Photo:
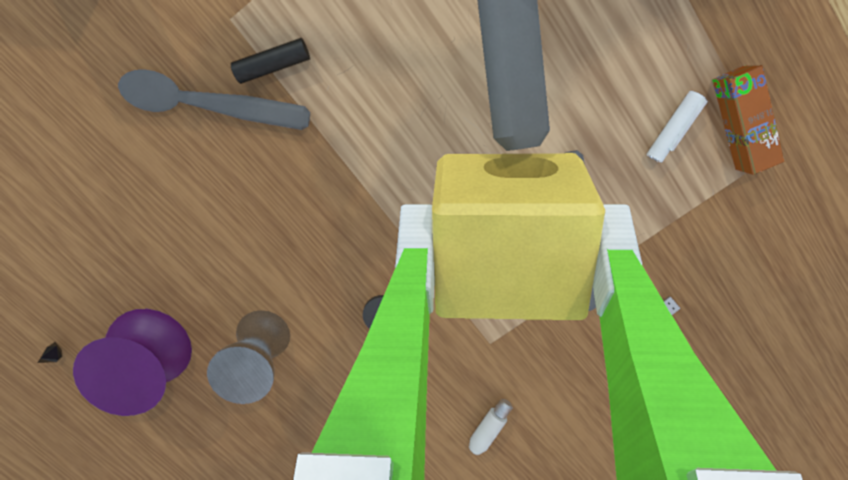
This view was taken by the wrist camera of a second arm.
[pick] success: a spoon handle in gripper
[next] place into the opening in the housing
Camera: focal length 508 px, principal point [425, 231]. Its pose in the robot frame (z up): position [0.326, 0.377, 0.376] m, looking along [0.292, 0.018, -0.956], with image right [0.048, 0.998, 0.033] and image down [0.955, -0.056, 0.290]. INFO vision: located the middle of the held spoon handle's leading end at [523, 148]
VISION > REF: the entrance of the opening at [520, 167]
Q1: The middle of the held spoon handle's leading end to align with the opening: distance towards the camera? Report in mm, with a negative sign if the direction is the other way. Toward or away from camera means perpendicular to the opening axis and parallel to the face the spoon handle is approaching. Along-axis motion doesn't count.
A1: 4
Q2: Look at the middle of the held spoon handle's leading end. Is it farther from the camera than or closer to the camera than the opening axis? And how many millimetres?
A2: Farther, 4 mm
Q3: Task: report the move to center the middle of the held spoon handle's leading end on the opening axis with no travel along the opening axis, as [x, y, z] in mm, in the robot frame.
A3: [1.1, -1.4, 4.0]
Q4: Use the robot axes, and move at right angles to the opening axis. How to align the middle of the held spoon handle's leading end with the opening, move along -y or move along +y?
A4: -y
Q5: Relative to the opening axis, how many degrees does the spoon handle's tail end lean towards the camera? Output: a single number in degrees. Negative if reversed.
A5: -21
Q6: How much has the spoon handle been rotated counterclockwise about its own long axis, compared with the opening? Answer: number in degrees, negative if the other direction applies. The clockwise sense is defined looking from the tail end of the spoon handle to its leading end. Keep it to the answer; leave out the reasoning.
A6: 24
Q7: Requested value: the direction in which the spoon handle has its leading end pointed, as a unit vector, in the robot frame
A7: [0.99, 0.09, 0.13]
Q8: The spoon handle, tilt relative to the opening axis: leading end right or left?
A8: Right
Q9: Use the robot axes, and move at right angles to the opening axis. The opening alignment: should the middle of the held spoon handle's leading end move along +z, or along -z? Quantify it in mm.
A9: +z, 4 mm
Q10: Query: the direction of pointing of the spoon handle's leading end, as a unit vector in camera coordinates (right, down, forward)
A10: [0.14, 0.98, 0.16]
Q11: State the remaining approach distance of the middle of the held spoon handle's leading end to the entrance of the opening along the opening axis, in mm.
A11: 4 mm
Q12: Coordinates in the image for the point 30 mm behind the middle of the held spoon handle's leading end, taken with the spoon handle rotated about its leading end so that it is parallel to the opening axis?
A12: [530, 39]
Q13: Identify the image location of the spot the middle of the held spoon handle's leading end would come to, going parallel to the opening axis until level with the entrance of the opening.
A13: [522, 161]
